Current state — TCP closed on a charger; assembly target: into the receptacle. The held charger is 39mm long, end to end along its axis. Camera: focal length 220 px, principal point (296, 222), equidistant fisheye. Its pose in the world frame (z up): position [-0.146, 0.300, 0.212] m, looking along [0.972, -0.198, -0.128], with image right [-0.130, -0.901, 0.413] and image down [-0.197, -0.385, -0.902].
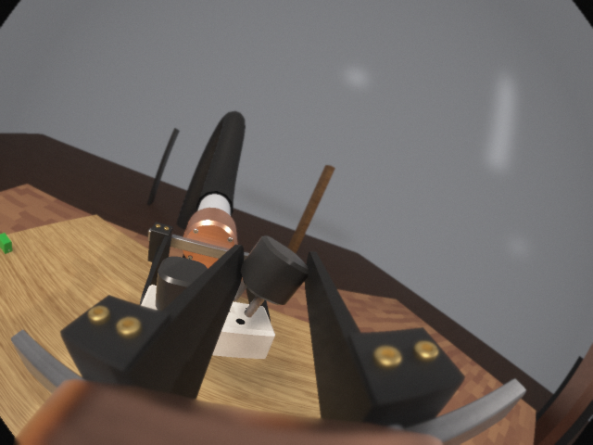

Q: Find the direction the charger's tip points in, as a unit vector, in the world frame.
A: [-0.06, 0.22, -0.97]
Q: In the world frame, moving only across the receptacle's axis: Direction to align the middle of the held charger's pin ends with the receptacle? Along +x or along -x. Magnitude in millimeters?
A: +x, 6.0 mm
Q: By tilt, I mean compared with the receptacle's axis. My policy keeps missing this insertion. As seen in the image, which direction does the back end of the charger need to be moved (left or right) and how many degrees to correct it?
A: Left, 17.6 degrees
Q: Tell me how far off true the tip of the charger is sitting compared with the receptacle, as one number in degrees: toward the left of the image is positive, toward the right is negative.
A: 17.6°
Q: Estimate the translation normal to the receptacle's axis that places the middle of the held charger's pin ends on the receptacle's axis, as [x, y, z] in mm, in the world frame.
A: [6.0, 1.7, -0.2]
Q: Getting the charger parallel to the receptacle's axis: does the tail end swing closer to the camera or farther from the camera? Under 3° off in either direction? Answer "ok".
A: Closer
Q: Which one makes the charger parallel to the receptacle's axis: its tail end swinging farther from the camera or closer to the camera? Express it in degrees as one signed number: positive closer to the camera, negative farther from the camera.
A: +5.1
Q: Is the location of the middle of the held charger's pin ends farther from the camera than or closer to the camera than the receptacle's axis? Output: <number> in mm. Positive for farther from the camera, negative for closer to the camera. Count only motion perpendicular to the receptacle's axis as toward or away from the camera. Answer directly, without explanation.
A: -5.9
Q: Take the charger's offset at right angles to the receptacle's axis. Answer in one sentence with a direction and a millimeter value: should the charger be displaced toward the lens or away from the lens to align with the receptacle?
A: It should be displaced 5.9 mm away from the lens.
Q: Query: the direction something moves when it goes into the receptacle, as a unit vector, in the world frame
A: [0.00, -0.09, -1.00]
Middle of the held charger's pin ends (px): (245, 308)
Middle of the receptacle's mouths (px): (239, 315)
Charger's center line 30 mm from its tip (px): (277, 265)
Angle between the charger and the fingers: 96.0°
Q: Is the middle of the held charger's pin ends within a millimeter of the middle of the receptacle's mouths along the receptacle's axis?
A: No
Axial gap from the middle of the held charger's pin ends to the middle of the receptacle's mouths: 10.1 mm
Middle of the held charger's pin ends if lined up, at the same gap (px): (243, 301)
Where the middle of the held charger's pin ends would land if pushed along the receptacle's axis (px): (241, 322)
